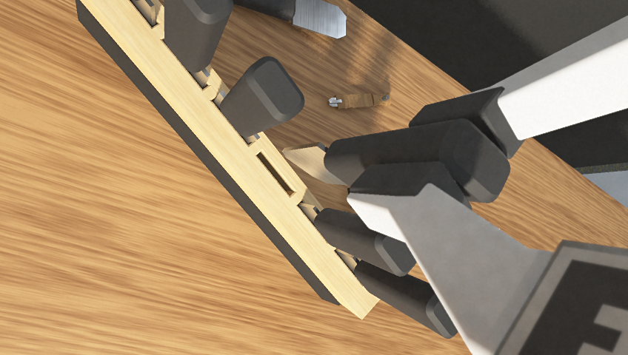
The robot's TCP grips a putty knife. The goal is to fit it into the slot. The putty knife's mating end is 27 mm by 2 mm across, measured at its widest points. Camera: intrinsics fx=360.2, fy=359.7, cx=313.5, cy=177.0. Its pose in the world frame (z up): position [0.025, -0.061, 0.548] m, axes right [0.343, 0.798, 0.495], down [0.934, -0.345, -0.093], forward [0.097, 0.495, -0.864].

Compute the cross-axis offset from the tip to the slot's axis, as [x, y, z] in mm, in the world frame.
[1.6, -6.3, -1.1]
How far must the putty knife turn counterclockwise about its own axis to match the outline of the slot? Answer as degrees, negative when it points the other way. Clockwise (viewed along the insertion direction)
-17
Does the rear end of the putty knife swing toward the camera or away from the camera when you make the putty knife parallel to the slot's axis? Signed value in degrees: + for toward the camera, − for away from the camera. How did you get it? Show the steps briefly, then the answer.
Tip at (300, 166)
50 mm back along its center line: (350, 165)
If it were straight, that would be at (348, 164)
The difference has a component of 2.0 px away from the camera
At about 2.49 px/mm, that's 2.0 / 2.49 = 0.8 mm
Its rear end leans asin(0.8 / 50) = 1° that way, so its tip points toward the camera
Answer: 1
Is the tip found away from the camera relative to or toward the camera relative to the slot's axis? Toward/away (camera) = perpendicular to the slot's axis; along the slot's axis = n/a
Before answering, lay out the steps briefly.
Tip at (300, 166), slot at (276, 173)
Gap along the axis ≈ 22.1 mm
Pushed straight in, it lands at (285, 166)
Its miss has a component of 9.7 px away from the camera
Scale that way ≈ 1.78 px/mm
Offset = 9.7 / 1.78 = 5.4 mm
Answer: away
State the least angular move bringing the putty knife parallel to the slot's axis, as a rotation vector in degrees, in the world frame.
[1, 0, 0]
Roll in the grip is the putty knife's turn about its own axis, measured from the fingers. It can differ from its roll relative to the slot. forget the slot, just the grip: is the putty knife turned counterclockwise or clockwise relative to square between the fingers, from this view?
counterclockwise
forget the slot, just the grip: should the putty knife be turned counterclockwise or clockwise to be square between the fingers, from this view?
clockwise
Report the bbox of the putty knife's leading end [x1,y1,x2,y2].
[286, 156, 313, 176]
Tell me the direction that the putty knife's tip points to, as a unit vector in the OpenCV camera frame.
[-0.40, -0.02, 0.92]
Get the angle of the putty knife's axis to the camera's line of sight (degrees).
21 deg
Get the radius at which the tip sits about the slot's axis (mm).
6.6 mm
